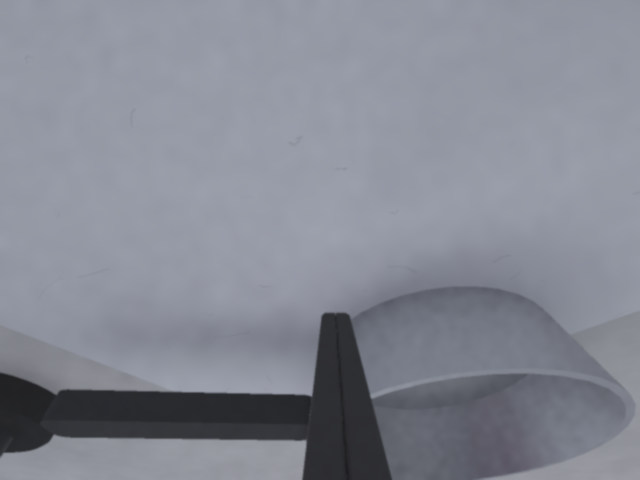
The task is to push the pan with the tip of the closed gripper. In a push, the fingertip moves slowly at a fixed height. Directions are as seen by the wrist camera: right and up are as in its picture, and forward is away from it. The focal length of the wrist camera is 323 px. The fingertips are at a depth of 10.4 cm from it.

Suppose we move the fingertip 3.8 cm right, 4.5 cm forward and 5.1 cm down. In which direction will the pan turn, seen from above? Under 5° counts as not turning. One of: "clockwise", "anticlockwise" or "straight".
straight

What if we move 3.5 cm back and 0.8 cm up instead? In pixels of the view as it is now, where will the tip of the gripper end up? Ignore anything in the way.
[342, 328]

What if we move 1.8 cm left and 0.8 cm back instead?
[274, 328]
